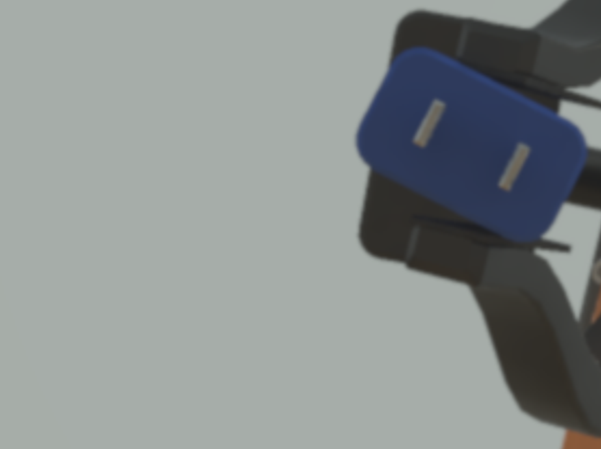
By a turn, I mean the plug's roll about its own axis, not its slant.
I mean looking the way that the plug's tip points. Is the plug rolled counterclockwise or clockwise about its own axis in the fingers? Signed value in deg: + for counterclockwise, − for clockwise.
14

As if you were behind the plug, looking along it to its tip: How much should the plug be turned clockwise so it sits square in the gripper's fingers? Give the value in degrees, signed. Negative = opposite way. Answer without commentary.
14

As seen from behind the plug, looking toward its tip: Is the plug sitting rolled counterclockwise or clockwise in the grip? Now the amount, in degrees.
14° counterclockwise
